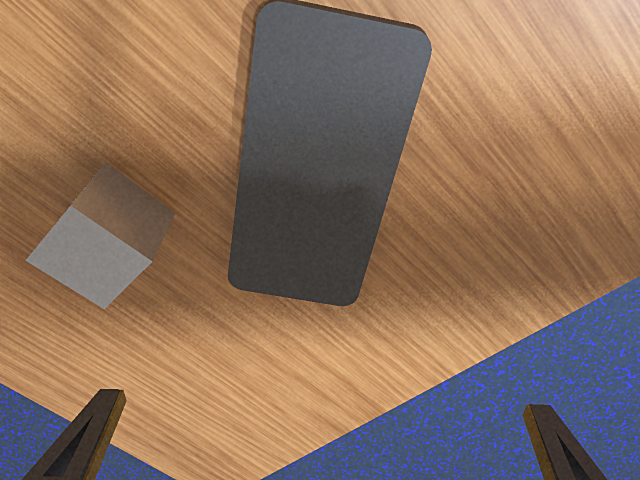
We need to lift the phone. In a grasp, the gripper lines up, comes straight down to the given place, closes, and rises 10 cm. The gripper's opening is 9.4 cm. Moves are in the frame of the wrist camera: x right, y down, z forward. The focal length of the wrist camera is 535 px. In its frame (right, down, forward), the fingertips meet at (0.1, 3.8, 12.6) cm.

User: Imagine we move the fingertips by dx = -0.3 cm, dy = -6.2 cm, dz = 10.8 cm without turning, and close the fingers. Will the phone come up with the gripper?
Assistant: No.

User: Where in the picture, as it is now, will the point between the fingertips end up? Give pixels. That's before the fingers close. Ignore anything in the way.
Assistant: (314, 186)
